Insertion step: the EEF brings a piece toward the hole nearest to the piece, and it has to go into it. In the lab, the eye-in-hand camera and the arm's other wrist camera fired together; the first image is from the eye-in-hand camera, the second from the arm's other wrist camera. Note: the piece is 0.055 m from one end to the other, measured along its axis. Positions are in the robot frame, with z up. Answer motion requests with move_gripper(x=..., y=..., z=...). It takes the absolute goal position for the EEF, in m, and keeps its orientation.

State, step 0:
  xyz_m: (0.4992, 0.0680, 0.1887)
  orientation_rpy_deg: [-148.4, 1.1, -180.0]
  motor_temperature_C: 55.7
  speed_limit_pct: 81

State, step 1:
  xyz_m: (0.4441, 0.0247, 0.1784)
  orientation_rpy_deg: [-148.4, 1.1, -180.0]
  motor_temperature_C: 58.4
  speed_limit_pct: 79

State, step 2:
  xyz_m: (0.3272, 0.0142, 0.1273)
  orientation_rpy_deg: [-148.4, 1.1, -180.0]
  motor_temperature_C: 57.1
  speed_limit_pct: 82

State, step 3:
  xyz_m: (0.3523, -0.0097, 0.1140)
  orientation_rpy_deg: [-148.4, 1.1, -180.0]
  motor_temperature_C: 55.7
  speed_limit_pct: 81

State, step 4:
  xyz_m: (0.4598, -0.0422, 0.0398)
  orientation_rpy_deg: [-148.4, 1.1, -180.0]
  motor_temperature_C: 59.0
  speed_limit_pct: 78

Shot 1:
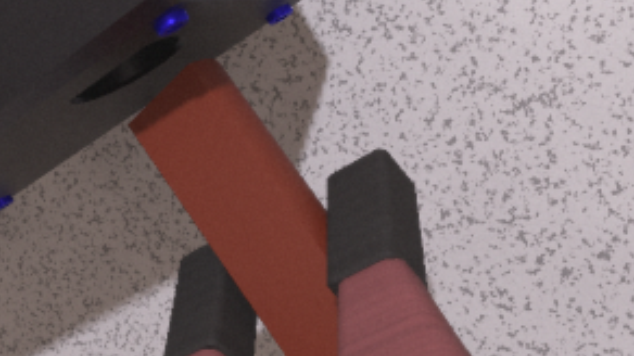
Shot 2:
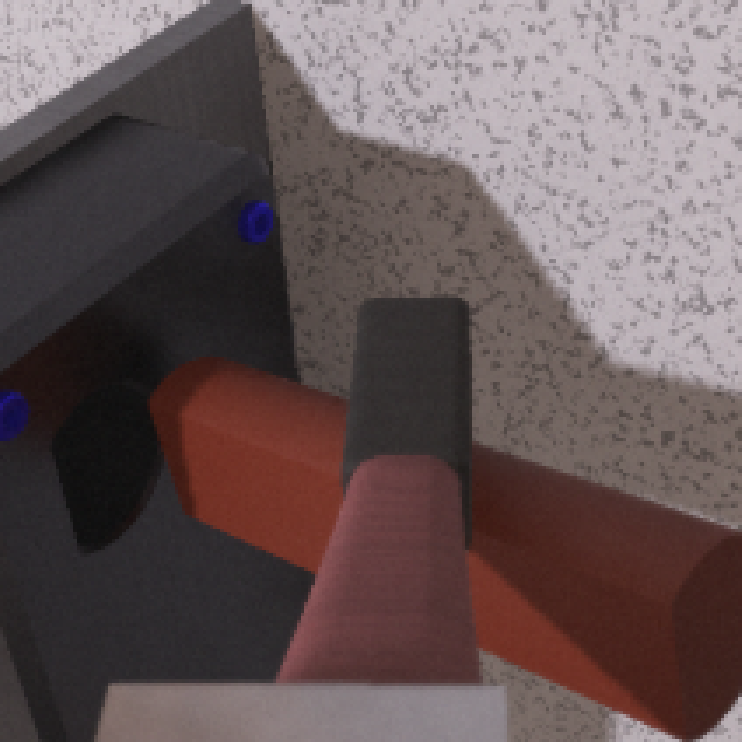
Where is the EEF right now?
(0.4598, -0.0422, 0.0398)

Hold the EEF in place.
move_gripper(x=0.4598, y=-0.0422, z=0.0398)
